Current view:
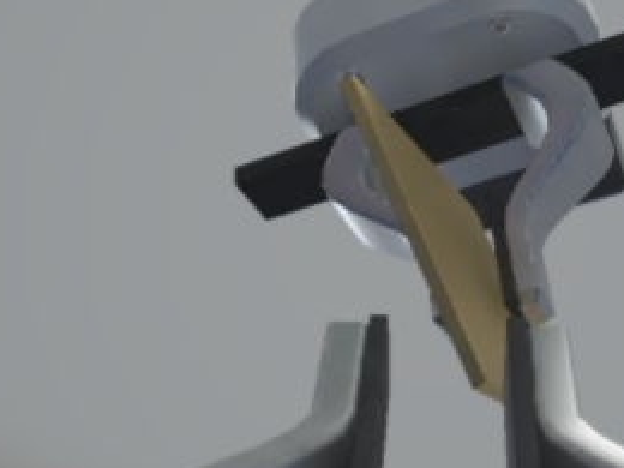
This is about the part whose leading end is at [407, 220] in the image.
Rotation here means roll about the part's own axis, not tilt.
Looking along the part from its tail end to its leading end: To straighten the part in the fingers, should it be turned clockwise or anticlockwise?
anticlockwise
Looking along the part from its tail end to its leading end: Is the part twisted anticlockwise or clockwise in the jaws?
clockwise
